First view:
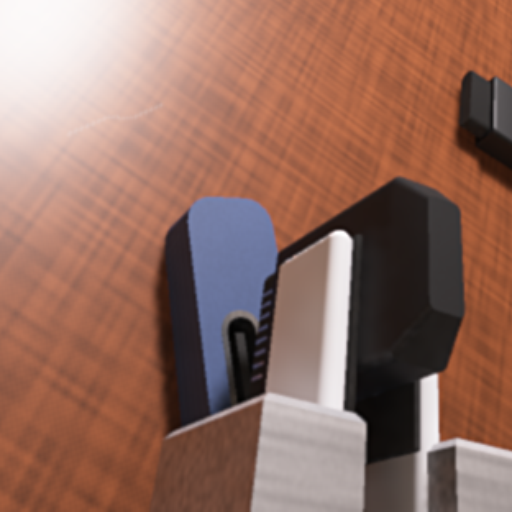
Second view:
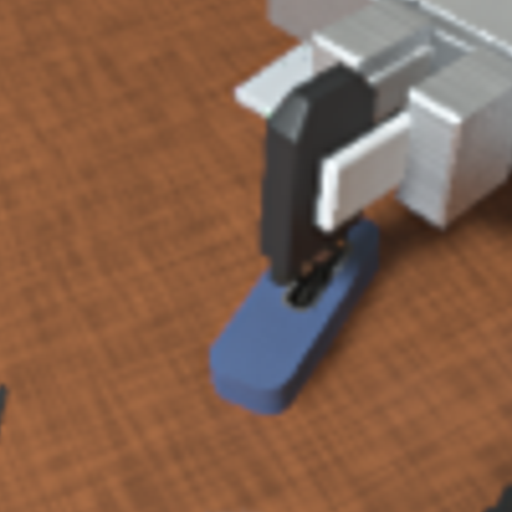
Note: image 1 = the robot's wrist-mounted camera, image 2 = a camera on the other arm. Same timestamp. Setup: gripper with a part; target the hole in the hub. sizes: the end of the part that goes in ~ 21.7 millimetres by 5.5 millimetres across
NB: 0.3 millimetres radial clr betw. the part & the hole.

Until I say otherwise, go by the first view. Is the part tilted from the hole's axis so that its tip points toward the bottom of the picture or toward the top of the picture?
Up

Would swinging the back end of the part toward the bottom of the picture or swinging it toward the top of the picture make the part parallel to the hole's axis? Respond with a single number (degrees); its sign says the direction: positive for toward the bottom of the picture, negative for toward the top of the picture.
-5

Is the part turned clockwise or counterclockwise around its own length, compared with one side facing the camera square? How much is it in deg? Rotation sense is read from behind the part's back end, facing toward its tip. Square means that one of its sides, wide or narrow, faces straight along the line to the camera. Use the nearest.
Clockwise, 33°

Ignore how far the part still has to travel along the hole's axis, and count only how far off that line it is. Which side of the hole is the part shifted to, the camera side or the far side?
The far side, 1.7 mm.

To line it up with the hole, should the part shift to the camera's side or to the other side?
the camera's side

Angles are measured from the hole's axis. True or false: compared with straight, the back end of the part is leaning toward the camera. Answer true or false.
true

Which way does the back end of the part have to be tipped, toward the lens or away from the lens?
Away from the lens

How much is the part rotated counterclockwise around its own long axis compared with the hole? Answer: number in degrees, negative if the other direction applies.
-16

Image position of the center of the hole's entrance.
[249, 385]

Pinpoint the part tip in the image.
[270, 341]

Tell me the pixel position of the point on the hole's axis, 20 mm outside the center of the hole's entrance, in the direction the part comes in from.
[312, 341]

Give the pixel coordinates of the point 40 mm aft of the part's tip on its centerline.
[408, 272]

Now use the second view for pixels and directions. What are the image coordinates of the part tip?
[307, 260]

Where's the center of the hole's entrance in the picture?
[318, 272]

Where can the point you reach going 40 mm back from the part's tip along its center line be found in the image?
[322, 116]

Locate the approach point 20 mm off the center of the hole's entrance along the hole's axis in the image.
[315, 211]

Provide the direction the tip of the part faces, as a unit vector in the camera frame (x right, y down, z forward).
[-0.07, 0.82, 0.56]

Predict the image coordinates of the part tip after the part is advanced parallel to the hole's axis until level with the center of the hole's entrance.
[309, 284]

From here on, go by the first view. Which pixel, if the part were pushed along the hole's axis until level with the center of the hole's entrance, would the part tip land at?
[246, 358]
